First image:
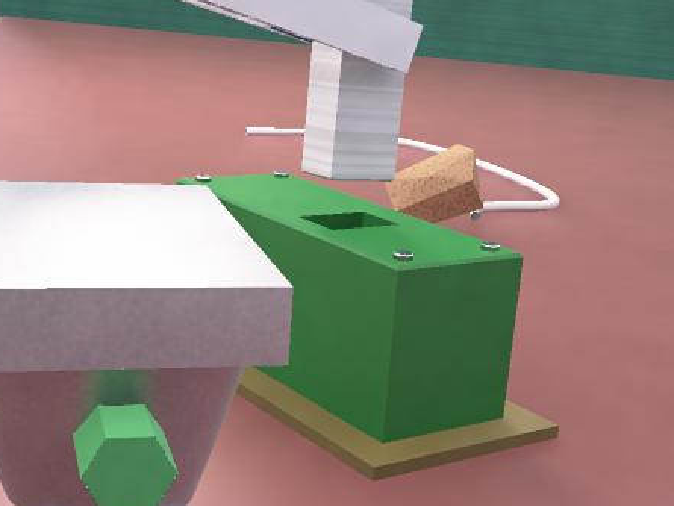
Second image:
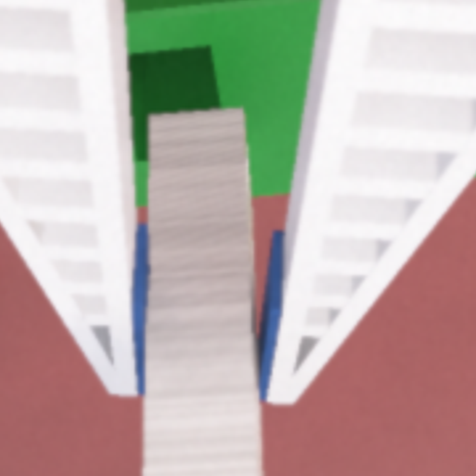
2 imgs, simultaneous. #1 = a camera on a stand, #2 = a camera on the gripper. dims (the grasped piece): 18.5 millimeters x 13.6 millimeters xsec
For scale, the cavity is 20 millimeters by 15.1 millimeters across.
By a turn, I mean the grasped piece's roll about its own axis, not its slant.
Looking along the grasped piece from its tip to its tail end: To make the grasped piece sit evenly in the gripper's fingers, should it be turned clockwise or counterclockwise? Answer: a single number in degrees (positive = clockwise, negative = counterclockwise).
-7
